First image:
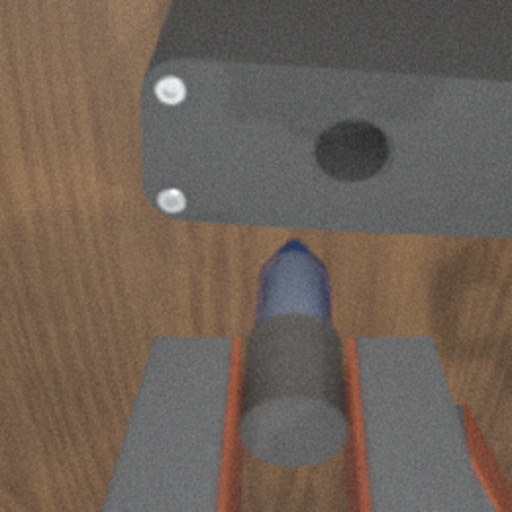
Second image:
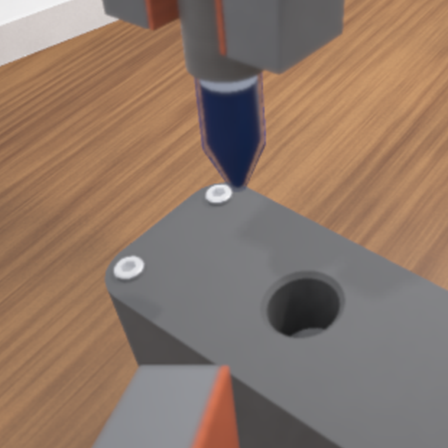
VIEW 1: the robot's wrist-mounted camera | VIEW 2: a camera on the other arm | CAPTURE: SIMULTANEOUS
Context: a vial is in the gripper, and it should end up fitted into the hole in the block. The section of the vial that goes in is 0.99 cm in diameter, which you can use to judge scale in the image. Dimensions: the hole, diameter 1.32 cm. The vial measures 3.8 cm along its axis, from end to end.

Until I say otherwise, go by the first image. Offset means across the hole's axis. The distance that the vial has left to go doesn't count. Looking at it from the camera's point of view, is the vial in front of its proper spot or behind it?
front

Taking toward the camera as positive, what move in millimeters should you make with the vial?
-0.8 mm
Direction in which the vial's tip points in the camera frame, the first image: [0.00, -0.39, 0.92]
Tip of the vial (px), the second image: (238, 187)
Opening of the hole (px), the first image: (352, 155)
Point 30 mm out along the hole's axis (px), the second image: (284, 182)
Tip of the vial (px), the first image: (293, 244)
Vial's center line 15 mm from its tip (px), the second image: (231, 110)

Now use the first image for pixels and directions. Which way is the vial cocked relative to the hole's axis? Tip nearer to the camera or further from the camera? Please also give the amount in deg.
7.1° further

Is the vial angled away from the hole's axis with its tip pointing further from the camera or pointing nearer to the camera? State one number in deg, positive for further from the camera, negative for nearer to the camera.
7.1
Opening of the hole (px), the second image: (303, 303)
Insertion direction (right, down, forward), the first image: [0.00, -0.50, 0.87]
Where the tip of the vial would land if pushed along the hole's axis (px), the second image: (257, 281)
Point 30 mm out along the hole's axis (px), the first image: (365, 271)
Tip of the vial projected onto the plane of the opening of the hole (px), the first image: (293, 154)
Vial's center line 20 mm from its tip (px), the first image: (293, 331)
